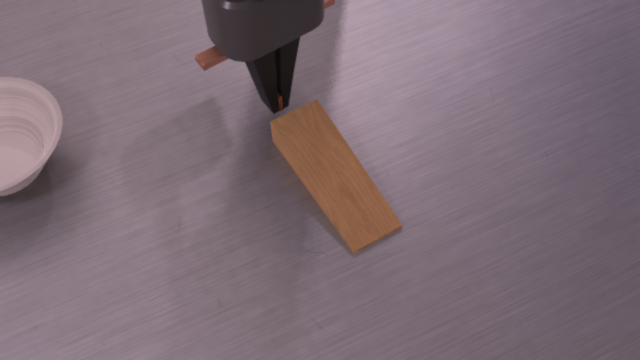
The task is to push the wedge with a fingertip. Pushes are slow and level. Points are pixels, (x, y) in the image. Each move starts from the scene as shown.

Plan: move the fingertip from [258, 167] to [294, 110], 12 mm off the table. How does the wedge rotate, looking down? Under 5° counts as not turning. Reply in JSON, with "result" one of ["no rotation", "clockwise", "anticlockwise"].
{"result": "clockwise"}

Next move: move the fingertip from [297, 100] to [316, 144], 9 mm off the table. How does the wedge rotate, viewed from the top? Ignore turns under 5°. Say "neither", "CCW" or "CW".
neither

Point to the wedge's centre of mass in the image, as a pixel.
[324, 161]

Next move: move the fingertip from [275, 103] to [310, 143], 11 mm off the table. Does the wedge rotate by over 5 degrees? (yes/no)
no

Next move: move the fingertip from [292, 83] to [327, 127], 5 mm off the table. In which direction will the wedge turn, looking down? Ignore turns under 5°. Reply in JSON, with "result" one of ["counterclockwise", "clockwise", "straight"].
{"result": "clockwise"}

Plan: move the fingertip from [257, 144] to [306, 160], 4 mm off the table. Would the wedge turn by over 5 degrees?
Yes.

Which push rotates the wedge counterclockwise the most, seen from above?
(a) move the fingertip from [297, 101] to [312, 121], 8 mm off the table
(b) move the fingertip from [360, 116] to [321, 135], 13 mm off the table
(b)

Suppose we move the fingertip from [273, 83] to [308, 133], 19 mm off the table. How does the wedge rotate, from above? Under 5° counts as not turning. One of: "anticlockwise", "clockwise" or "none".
none

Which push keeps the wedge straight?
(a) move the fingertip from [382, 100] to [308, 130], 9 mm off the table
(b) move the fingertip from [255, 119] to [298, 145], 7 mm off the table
(b)

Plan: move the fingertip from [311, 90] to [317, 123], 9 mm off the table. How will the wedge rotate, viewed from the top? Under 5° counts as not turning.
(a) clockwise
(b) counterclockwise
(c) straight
c

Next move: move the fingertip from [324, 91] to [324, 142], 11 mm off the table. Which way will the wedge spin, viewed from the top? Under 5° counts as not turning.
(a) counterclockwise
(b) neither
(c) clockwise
a

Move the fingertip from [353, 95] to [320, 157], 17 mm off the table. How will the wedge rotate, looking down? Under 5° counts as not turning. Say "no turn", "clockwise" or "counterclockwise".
counterclockwise

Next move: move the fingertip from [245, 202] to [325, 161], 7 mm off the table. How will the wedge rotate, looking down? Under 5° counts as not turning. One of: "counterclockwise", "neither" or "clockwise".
neither
